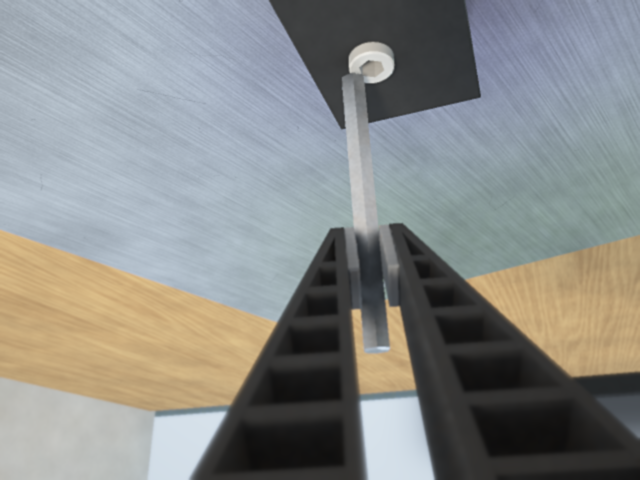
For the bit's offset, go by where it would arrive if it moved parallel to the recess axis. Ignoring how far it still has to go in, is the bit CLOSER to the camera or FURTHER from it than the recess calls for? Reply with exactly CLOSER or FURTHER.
FURTHER
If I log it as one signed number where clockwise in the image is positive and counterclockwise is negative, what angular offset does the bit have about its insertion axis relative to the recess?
16.3°
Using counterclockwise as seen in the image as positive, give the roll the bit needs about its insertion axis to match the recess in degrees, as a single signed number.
16.3
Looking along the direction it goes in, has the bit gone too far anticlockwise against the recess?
No
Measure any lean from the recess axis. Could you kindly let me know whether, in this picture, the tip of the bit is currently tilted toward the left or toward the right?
The tip is tilted toward the left.
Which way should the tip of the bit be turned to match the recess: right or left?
Right
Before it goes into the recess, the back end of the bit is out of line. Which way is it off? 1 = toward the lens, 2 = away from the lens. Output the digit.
2
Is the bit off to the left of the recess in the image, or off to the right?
It's off to the left.
